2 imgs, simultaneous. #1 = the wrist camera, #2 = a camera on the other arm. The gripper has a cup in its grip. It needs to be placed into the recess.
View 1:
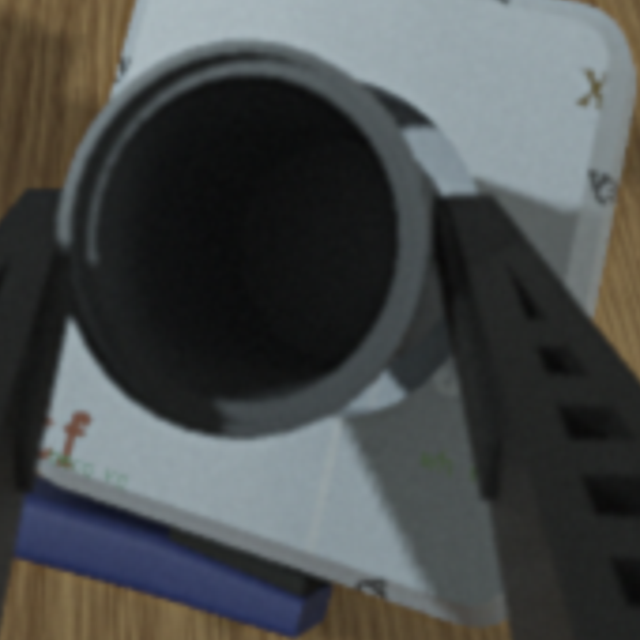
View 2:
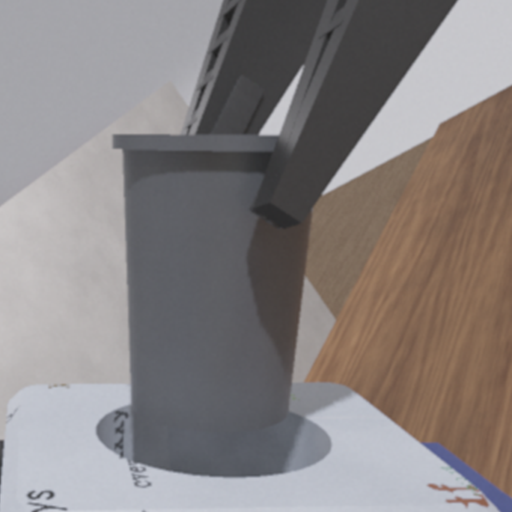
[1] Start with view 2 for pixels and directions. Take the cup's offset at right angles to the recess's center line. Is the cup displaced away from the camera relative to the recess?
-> Yes
